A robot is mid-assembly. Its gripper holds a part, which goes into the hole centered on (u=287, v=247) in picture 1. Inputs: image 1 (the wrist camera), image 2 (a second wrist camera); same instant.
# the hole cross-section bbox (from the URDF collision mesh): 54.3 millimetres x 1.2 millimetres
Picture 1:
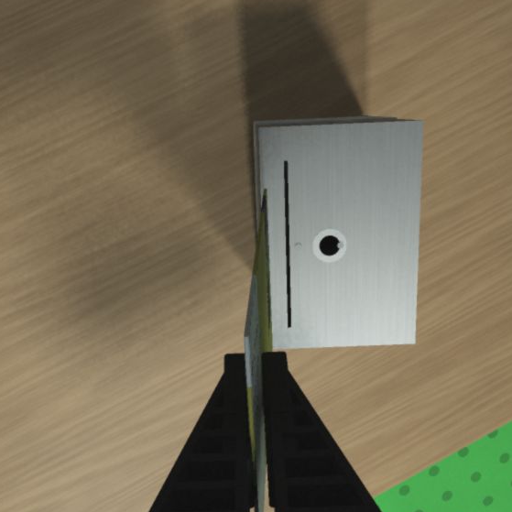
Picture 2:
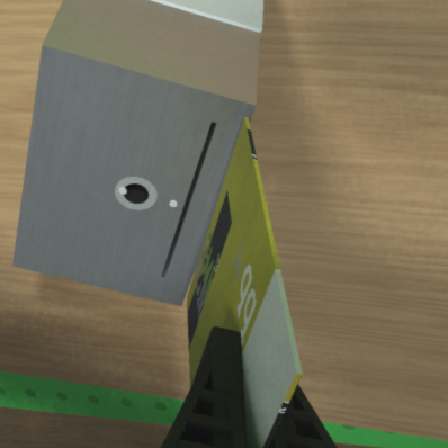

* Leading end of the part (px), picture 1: [268, 272]
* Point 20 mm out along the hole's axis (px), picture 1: [292, 261]
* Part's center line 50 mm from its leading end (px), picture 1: [261, 358]
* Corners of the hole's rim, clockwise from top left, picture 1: [283, 164], [287, 164], [291, 324], [287, 324]
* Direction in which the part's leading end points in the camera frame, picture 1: [0.07, -0.45, 0.89]
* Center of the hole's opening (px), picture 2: [186, 206]
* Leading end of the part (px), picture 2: [215, 214]
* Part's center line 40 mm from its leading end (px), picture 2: [225, 314]
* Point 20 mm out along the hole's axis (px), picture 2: [178, 259]
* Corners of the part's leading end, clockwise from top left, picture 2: [242, 121], [246, 122], [191, 293], [187, 293]
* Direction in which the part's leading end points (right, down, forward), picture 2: [-0.06, -0.58, 0.81]
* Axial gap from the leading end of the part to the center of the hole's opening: 7.4 mm
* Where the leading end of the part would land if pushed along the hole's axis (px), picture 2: [216, 195]
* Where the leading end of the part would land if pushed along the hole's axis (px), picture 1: [267, 266]

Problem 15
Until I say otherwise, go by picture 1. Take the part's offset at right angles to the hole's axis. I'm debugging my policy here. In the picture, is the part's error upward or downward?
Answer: Downward

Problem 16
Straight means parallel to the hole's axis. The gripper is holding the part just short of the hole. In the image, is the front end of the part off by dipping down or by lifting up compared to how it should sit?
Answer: up

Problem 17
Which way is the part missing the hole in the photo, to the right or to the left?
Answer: It's missing it to the left.

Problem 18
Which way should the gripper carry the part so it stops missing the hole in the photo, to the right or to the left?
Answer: It should carry it to the right.

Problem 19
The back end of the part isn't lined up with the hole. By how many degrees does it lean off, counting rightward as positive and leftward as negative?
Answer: -4°

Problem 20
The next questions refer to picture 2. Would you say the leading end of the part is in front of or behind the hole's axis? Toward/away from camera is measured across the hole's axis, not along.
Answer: In front
